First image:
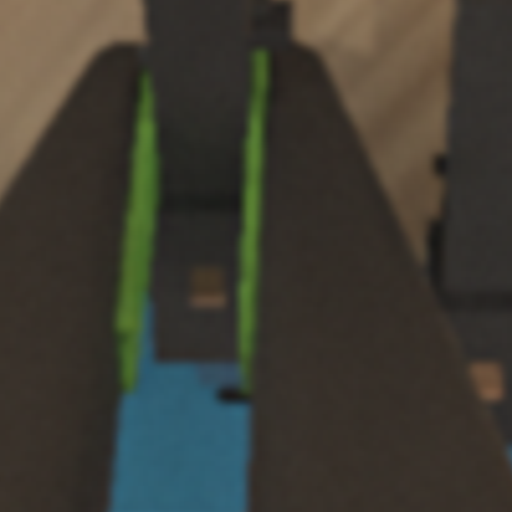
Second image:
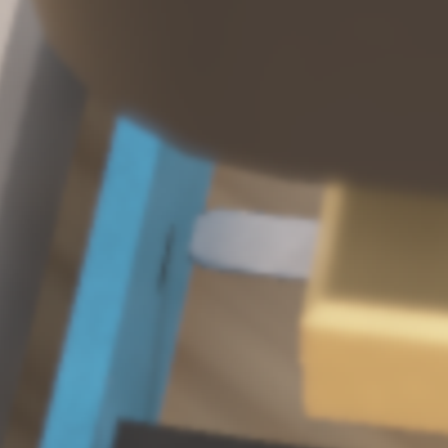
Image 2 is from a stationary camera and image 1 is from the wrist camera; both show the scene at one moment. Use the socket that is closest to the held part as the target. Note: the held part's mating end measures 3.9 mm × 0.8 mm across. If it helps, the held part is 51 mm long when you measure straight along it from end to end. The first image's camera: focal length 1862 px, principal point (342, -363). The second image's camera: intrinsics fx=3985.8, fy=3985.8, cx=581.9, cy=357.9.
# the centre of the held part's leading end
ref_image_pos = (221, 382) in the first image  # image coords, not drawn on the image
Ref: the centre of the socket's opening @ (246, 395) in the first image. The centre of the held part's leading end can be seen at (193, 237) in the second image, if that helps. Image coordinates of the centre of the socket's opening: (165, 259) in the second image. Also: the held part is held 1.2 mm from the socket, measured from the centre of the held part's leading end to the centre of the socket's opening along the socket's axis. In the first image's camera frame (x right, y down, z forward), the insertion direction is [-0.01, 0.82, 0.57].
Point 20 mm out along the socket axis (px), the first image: (239, 217)
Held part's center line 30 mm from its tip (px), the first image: (204, 100)
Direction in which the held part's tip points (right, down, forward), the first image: [0.00, 0.82, 0.57]
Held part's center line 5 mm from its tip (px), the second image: (285, 247)
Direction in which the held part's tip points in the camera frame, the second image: [-0.99, -0.12, 0.04]
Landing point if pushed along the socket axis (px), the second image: (171, 234)
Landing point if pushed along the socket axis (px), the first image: (222, 392)

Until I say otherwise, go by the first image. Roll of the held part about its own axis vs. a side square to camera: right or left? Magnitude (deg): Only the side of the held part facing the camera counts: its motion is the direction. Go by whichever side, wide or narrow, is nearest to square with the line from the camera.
Left, 6°

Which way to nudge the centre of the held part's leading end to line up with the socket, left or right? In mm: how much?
Right, 1.7 mm

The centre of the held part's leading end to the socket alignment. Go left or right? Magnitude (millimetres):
Right, 1.7 mm

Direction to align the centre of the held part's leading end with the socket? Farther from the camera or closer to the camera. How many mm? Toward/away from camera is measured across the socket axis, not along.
Closer, 0.4 mm

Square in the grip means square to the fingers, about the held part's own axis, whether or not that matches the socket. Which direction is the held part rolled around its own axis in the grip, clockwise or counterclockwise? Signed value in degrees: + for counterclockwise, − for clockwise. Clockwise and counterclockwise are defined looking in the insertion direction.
0

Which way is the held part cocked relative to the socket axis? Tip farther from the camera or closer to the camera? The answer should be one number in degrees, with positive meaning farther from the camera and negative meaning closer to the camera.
0

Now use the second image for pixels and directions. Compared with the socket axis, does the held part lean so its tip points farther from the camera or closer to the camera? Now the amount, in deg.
0°
